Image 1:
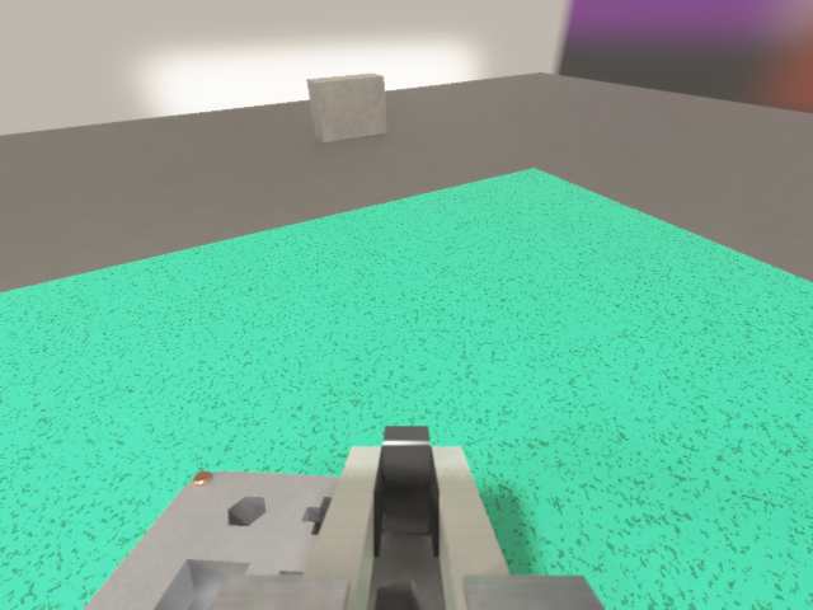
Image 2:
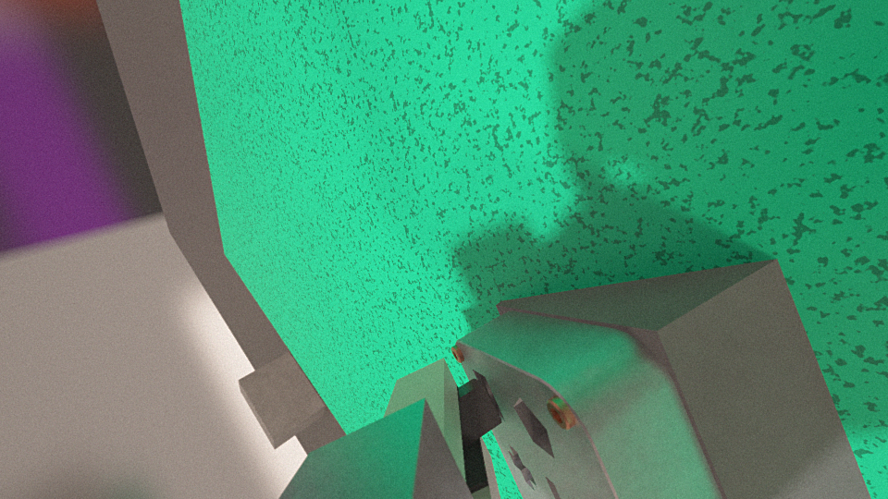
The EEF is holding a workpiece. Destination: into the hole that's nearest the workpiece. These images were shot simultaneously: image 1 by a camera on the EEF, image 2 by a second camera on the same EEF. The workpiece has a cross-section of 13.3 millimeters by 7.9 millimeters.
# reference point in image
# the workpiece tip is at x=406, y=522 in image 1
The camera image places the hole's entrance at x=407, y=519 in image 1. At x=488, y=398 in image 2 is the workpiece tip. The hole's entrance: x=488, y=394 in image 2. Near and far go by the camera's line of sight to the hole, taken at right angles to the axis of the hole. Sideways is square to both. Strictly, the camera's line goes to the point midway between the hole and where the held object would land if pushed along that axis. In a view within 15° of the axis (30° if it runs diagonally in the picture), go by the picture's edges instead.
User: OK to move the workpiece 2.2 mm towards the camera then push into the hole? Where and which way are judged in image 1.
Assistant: Not yet. That move goes the wrong way. Roll the workpiece 4° clockwise, as seen from its back end. Shift the workpiece 2.2 mm away from the camera. Then push it straight in.

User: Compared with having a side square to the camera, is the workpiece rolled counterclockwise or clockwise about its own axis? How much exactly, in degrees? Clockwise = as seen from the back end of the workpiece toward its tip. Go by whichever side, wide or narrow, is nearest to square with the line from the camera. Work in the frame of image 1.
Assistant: 0°

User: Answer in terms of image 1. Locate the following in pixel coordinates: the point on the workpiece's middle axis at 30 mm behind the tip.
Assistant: x=406, y=443

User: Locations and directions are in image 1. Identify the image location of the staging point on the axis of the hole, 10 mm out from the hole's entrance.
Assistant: x=407, y=495

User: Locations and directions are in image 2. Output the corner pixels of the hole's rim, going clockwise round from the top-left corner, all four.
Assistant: x=473, y=370, x=485, y=377, x=504, y=421, x=491, y=410

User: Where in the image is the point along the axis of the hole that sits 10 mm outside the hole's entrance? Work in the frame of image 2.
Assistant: x=462, y=411

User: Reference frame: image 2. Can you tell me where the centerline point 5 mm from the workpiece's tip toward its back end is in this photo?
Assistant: x=475, y=407

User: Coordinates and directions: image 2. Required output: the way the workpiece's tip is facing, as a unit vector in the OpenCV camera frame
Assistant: [0.86, -0.41, 0.31]

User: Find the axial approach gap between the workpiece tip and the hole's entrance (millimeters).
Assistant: 1.1 mm

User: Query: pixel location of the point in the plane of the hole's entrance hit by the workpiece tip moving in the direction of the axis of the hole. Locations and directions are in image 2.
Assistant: x=491, y=397

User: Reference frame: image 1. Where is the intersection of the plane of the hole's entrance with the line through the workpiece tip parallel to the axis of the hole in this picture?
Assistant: x=406, y=525

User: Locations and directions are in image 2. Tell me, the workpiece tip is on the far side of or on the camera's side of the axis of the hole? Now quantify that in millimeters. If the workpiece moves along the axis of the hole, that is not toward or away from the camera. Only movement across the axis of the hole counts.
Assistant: camera's side, 2.0 mm

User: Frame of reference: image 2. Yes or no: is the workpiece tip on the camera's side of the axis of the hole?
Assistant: yes
